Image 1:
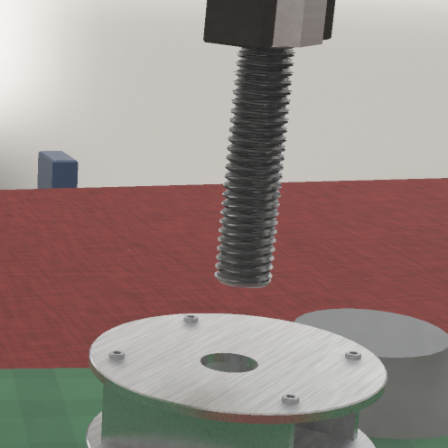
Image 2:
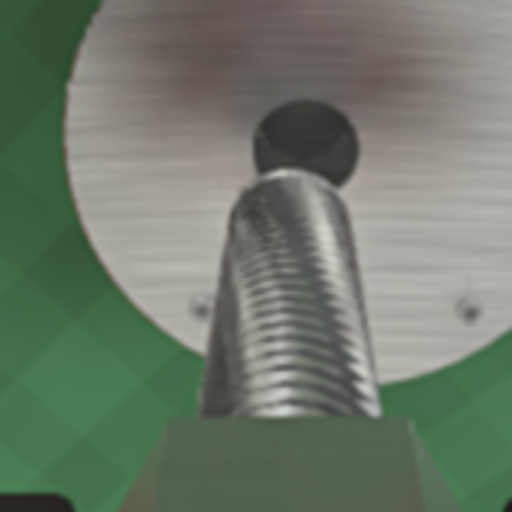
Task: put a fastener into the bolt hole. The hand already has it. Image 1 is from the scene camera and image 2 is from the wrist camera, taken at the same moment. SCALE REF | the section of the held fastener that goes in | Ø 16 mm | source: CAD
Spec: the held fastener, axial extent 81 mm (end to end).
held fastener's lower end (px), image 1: (242, 280)
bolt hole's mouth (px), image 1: (229, 362)
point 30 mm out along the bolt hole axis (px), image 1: (235, 260)
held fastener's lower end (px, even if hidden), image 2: (289, 225)
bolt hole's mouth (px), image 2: (305, 151)
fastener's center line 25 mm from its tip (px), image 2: (289, 307)
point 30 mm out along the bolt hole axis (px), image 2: (309, 207)
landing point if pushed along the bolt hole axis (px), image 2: (289, 174)
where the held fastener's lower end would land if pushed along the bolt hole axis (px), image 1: (236, 367)

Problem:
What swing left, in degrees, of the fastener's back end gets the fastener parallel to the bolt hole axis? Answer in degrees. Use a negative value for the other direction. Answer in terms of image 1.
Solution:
2.1

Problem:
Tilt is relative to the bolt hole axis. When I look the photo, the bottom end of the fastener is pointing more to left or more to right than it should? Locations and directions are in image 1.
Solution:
left

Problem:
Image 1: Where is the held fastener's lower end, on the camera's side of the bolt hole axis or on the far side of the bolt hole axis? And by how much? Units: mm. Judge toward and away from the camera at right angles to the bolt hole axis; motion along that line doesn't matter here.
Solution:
3.9 mm to the camera's side

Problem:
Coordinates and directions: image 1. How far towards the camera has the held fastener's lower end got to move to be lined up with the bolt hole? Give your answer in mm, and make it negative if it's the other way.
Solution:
-3.9

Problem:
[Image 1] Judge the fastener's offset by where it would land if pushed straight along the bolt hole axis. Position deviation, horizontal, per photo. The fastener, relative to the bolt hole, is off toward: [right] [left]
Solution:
Right

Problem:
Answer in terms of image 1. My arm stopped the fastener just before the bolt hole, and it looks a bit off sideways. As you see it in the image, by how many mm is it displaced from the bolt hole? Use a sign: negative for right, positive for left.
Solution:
-2.3 mm
